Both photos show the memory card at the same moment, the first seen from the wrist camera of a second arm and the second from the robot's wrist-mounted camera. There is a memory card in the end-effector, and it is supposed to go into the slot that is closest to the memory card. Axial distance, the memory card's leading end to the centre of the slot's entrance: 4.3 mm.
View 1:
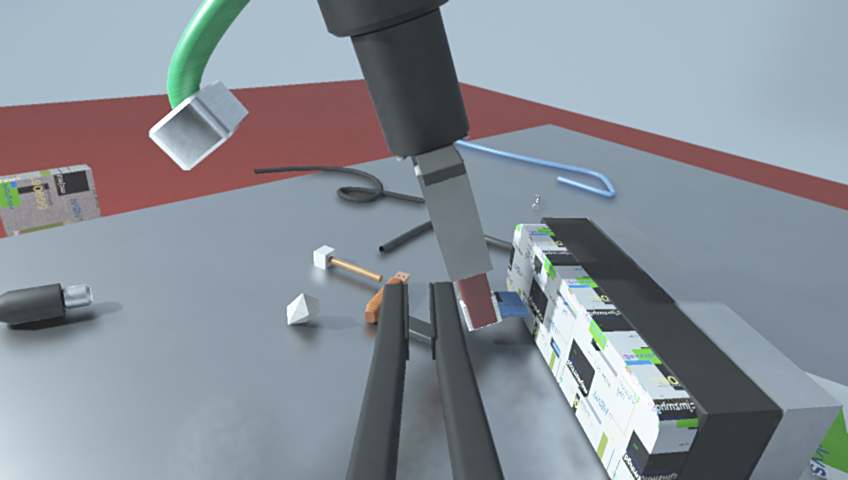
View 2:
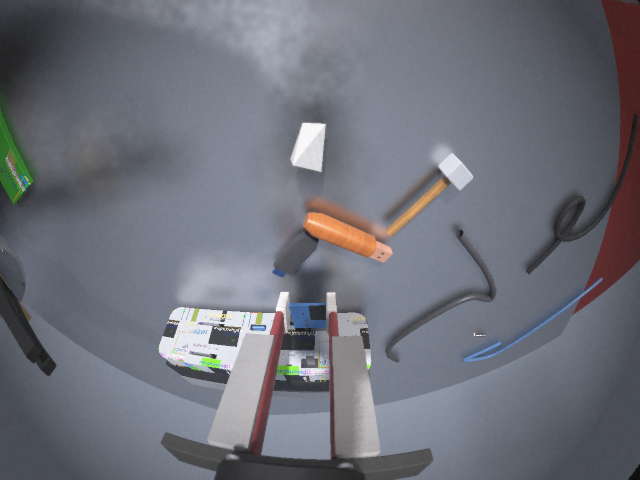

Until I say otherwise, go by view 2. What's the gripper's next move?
It's lined up and straight, so guide it straight in.
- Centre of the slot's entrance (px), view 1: [529, 303]
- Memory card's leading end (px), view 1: [522, 303]
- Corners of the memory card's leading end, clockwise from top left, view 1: [516, 291], [529, 313], [529, 316], [516, 294]
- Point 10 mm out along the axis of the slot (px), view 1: [513, 304]
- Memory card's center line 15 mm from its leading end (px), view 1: [499, 304]
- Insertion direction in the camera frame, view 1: [0.98, 0.00, 0.18]
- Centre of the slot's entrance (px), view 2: [311, 329]
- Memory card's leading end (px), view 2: [310, 326]
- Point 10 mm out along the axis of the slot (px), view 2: [310, 322]
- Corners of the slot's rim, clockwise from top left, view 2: [295, 327], [327, 327], [327, 330], [294, 330]
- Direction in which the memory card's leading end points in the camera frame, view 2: [0.07, 0.75, 0.66]
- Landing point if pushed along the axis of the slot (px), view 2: [311, 329]
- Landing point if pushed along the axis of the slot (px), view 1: [529, 303]
